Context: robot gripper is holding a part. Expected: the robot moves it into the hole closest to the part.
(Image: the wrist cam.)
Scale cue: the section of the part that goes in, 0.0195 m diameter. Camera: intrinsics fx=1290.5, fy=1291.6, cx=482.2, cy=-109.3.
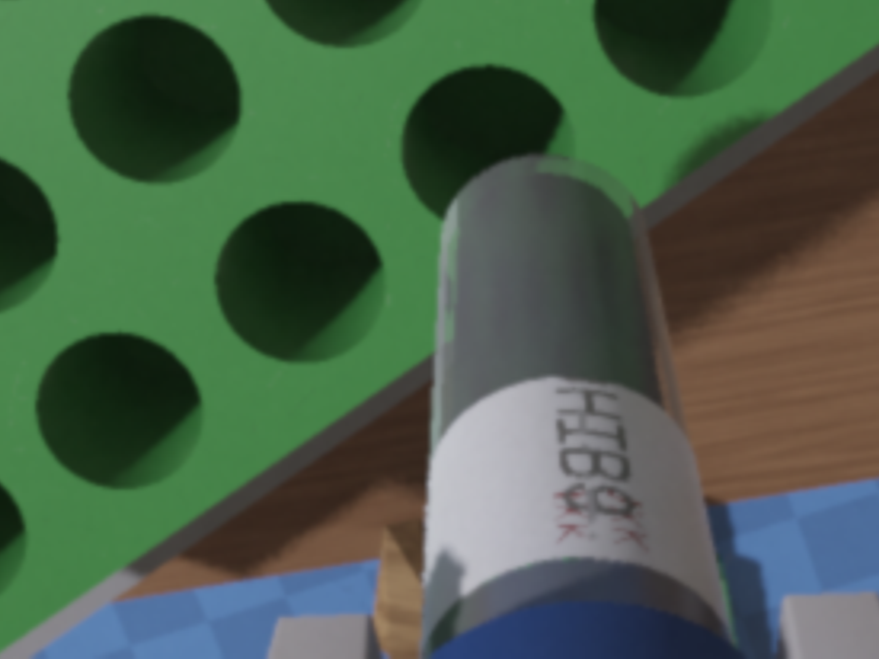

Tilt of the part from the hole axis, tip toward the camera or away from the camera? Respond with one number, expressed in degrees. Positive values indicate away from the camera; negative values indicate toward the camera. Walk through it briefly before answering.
If it were straight, the part would be seen about 23° from end-on
It's seen about 35° from end-on
Its rear end leans 35 - 23 = 12° away from the camera, so its tip points toward the camera
Answer: -12

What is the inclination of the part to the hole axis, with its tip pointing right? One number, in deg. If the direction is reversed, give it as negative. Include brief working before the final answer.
Tip at (543, 238)
30 mm back along its center line: (562, 480)
If it were straight, that would be at (553, 406)
The difference has a component of 9.5 px right
At about 13.77 px/mm, that's 9.5 / 13.77 = 0.7 mm
Its rear end leans asin(0.7 / 30) = 1° that way, so its tip points left
Answer: -1
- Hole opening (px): (487, 149)
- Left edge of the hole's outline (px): (400, 149)
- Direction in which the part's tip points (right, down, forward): [0.00, -0.34, 0.94]
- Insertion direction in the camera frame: [0.02, -0.14, 0.99]
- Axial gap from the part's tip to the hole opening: 26.0 mm
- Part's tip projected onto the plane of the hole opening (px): (538, 146)
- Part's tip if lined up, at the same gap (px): (482, 241)
